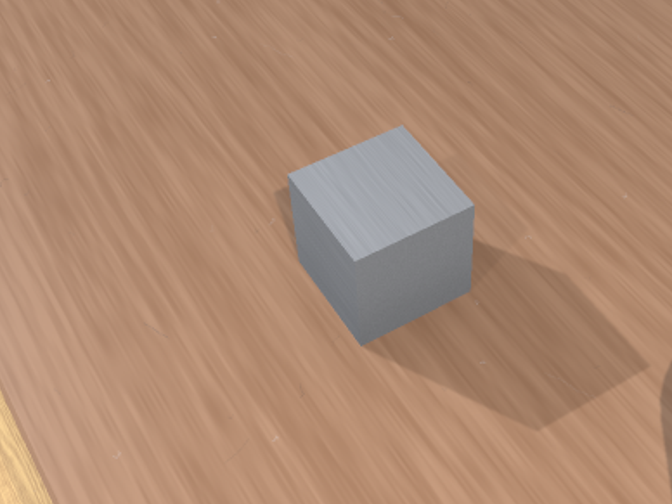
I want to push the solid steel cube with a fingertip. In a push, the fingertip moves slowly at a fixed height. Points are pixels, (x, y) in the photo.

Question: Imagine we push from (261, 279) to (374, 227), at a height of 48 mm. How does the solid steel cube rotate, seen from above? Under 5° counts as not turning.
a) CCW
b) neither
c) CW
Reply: a
